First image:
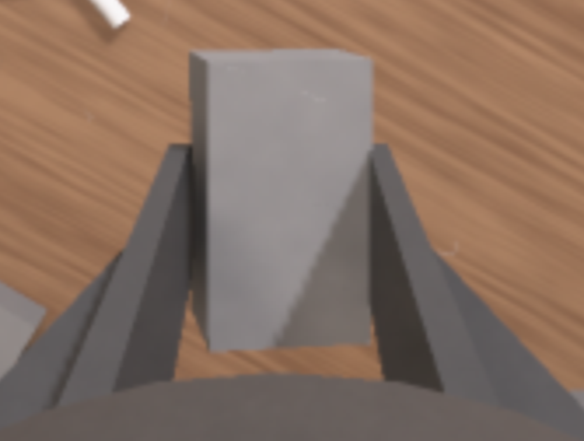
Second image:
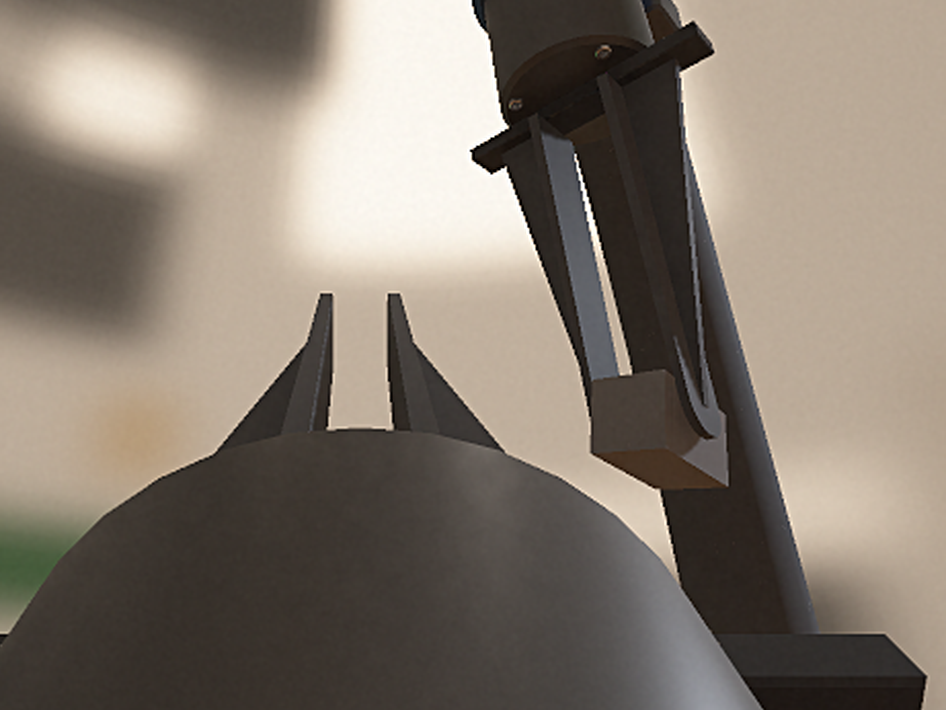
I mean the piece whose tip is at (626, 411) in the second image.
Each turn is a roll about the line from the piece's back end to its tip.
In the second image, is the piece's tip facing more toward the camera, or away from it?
Toward

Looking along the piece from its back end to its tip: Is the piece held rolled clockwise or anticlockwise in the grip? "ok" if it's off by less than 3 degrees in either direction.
Anticlockwise

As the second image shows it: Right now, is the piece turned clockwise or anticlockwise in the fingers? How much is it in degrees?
10 degrees clockwise

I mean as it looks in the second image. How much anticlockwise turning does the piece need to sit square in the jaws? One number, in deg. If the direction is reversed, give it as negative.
10
